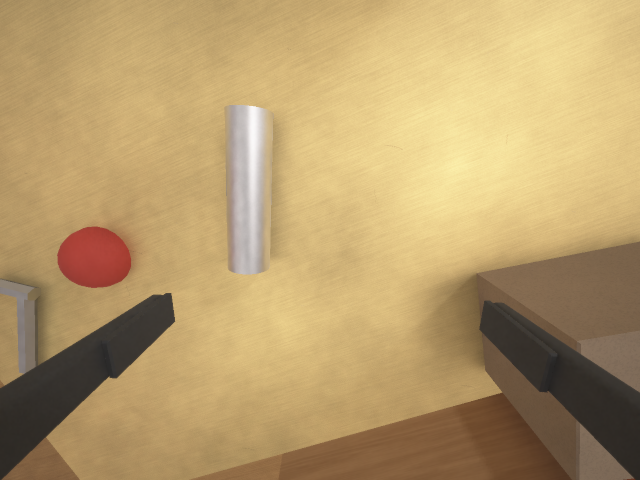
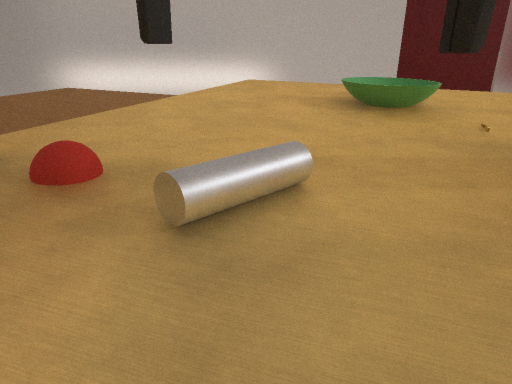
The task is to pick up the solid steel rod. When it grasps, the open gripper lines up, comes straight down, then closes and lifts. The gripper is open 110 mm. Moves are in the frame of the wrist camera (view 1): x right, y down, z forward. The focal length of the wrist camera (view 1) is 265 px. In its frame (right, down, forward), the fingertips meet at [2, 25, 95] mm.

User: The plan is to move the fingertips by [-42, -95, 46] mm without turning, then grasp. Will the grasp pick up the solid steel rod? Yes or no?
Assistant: Yes

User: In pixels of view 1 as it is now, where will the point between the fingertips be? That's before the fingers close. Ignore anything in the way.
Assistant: [244, 108]
